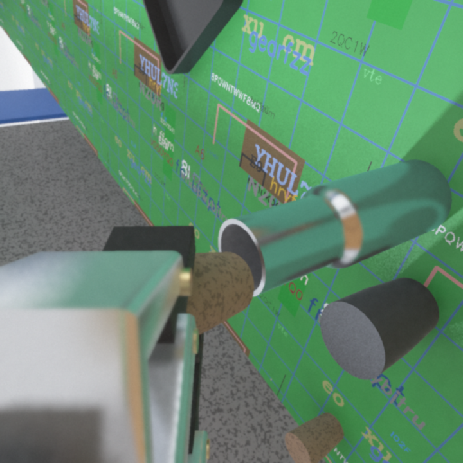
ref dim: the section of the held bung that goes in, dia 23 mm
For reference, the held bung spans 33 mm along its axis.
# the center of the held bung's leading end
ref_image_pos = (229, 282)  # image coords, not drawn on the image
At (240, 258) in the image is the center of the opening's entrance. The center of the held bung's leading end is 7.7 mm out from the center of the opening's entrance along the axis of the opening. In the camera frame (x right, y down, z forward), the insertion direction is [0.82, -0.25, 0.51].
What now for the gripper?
Swing the held bung's back end 4° toward the bottom of the picture and 19° to the far side, pivoting on its leading end. Move the held bung 6.2 mm toward the top of the picture and 1.9 mm to the far side. Then slide it straight in.
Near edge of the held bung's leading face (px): (252, 275)
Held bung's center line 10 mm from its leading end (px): (207, 288)
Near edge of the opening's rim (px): (258, 250)
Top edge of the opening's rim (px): (228, 225)
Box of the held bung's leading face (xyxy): [207, 251, 254, 312]
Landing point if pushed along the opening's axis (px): (249, 274)
